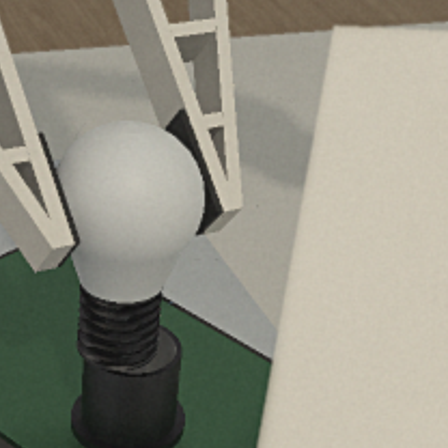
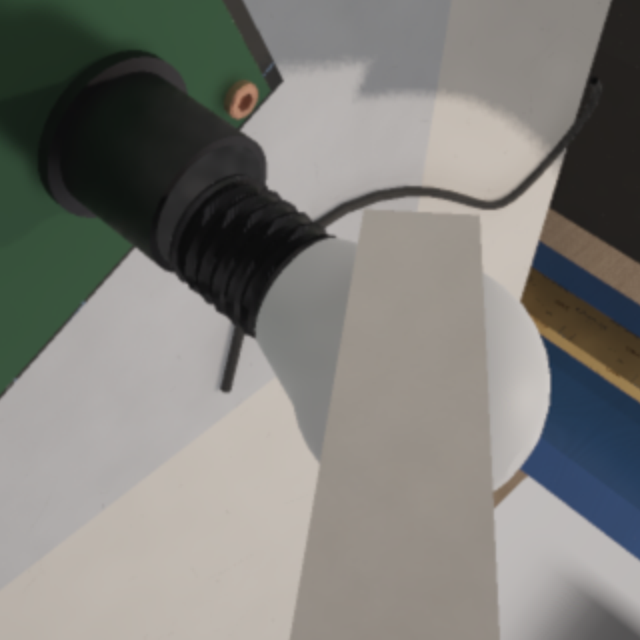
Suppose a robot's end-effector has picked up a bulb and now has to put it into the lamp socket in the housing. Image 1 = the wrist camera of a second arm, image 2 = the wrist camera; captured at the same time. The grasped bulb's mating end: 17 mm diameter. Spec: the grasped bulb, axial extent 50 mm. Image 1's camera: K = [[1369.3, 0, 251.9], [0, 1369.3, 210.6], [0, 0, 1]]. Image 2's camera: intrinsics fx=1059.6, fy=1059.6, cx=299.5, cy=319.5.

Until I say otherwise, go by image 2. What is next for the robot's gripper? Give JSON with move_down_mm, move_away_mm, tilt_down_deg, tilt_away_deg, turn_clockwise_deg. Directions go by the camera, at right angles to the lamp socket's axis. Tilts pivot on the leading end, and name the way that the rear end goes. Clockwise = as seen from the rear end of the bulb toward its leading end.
{"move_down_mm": -1.8, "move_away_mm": -3.2, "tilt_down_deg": 0, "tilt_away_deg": 1, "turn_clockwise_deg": 0}
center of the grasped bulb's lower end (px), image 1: (117, 349)
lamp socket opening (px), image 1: (133, 347)
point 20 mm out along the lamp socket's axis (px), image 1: (138, 265)
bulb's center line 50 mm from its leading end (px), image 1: (132, 130)
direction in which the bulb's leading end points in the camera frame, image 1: [-0.11, 0.87, 0.48]
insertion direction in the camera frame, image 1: [-0.10, 0.86, 0.50]
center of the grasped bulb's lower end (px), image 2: (215, 227)
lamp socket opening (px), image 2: (210, 206)
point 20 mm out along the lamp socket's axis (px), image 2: (322, 290)
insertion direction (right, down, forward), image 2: [-0.71, -0.55, 0.44]
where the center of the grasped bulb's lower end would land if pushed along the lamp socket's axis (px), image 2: (213, 225)
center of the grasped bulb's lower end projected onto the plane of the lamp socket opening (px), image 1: (116, 350)
